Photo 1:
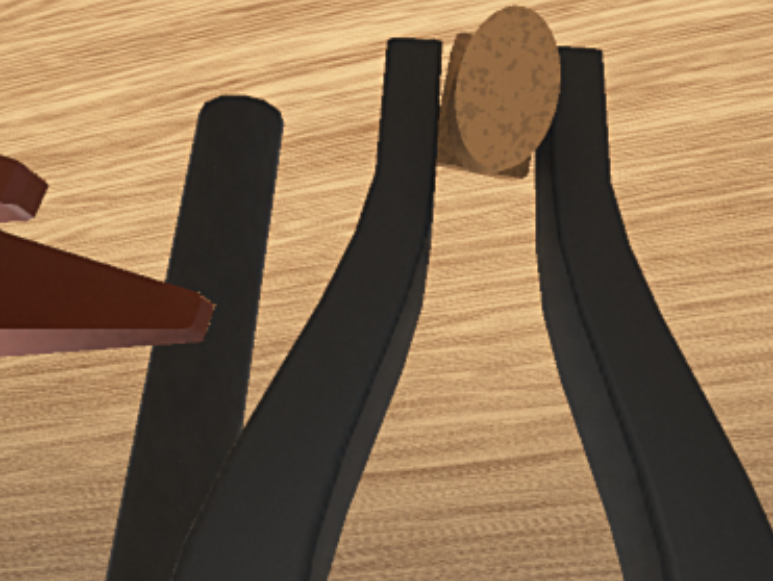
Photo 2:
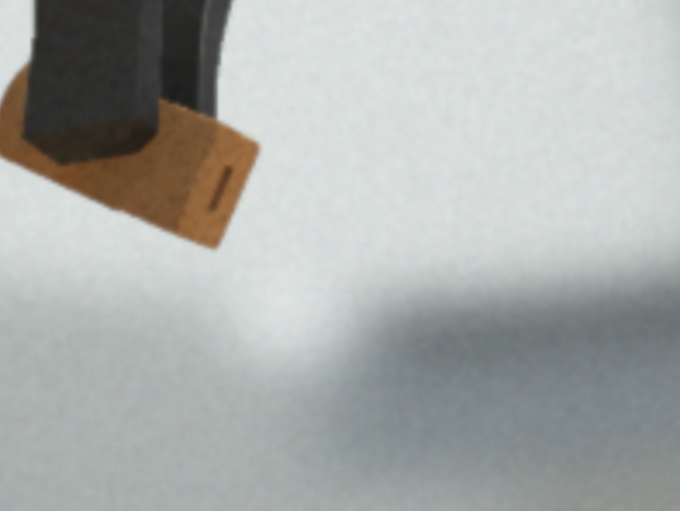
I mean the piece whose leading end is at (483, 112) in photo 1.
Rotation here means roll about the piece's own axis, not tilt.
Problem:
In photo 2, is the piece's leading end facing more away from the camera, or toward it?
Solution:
toward
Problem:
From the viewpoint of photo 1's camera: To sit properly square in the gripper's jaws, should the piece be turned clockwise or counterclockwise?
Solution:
counterclockwise
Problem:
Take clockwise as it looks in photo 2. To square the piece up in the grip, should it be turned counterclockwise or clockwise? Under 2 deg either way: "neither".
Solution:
clockwise
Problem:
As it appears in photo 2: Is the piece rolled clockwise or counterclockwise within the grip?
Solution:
counterclockwise
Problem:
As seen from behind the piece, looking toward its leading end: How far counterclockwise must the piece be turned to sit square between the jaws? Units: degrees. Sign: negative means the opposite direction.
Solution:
8.0
